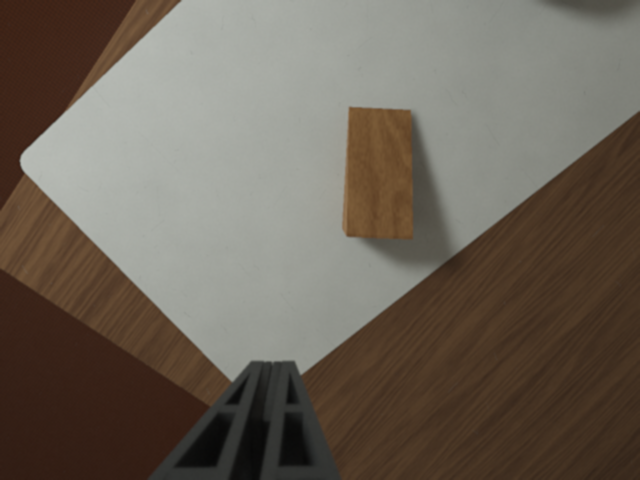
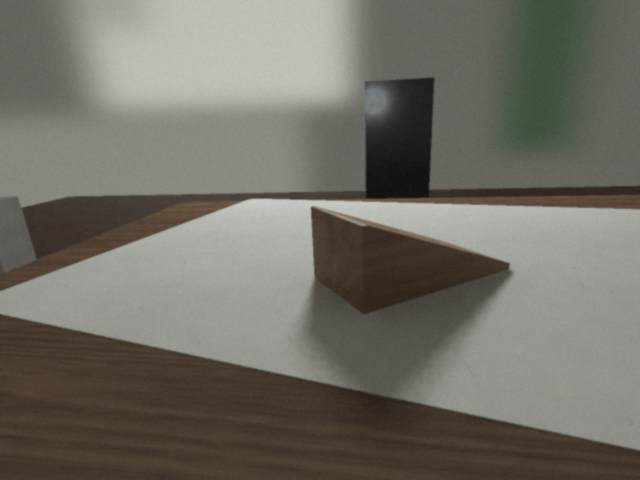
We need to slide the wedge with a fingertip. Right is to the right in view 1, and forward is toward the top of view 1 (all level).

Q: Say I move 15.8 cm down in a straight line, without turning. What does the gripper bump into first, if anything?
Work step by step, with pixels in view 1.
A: Path of the gripper's tip: (273, 388) to (295, 256)
Height above the table: 16.5 cm to 0.7 cm
Nothing is in the way.
Answer: Nothing
